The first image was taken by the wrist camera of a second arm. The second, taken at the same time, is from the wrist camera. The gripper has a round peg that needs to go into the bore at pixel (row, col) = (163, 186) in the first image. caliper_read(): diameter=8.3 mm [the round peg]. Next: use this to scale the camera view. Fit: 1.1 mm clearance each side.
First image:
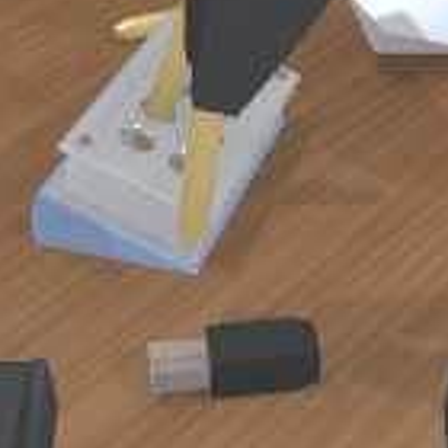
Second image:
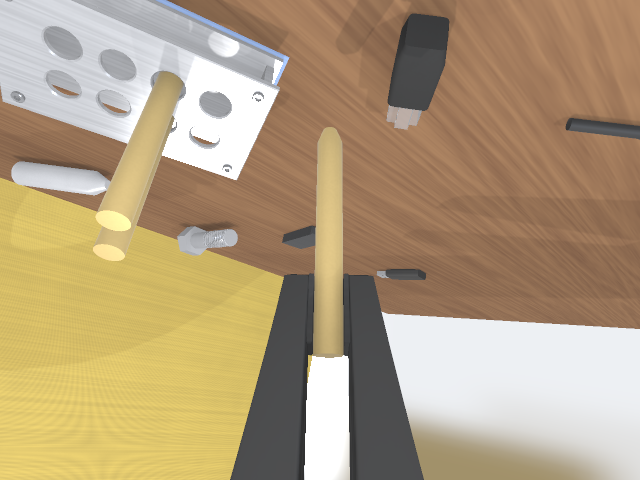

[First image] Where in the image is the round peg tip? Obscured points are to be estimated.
(191, 243)

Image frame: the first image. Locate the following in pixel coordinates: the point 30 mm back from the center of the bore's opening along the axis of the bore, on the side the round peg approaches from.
(219, 83)

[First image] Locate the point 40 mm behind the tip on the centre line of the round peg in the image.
(205, 126)

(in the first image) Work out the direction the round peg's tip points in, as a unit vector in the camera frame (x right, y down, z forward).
[-0.10, 0.68, 0.73]

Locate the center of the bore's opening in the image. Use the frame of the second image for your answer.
(215, 105)

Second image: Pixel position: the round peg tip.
(330, 131)

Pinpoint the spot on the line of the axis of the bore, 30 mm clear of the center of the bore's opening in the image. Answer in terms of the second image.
(198, 165)

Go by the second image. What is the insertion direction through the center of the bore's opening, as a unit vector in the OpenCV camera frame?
[0.02, -0.80, 0.60]

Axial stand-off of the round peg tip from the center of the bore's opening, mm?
8 mm

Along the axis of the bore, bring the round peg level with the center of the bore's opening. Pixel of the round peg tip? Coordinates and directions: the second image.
(330, 116)

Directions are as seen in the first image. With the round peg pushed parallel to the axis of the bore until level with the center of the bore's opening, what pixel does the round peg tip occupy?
(182, 263)

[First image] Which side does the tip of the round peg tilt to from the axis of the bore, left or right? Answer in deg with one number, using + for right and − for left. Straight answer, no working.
12

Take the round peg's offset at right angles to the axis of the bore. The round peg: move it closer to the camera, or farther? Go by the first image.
Farther

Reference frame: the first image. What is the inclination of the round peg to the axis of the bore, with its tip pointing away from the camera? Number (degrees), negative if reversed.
4

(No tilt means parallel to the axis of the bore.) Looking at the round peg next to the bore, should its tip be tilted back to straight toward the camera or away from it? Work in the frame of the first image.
Its tip should be tilted back toward the camera.

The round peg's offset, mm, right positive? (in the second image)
40 mm
